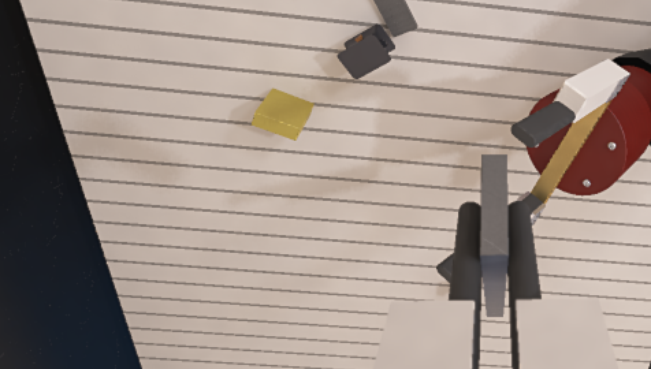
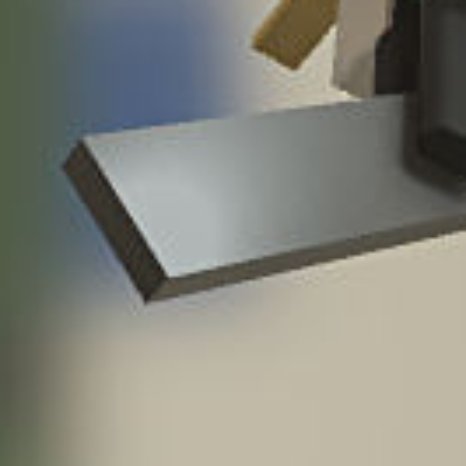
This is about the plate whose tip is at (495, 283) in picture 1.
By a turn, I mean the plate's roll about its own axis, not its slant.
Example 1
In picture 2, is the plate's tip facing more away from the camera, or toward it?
toward
